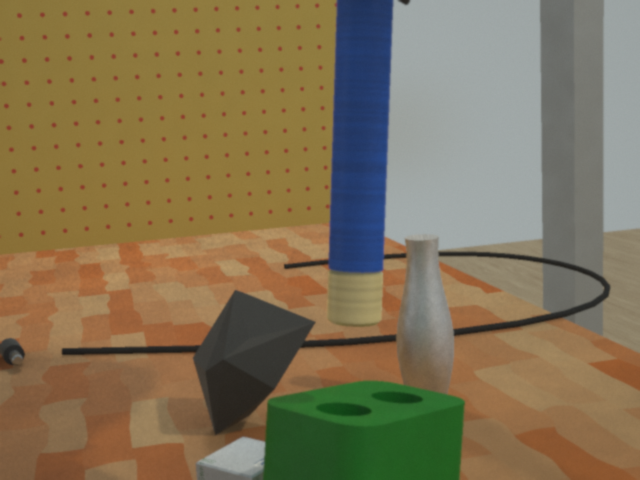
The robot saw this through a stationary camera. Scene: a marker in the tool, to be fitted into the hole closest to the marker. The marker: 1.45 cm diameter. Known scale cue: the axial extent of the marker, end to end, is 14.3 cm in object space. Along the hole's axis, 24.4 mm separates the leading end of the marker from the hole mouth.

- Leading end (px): [353, 322]
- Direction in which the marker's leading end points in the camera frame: [-0.03, 0.99, 0.10]
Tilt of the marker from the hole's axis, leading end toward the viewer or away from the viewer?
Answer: Away
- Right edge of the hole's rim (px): [371, 411]
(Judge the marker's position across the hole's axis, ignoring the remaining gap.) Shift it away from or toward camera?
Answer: Away
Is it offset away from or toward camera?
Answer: Toward
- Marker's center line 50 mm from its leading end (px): [360, 132]
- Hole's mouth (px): [343, 409]
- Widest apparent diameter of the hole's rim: 56 px
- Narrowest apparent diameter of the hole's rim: 13 px
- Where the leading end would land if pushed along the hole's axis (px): [348, 413]
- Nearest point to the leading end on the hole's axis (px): [349, 319]
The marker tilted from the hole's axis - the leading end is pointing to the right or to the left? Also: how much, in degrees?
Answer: Right, 1°
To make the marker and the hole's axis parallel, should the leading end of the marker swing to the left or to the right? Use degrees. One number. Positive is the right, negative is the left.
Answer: -1
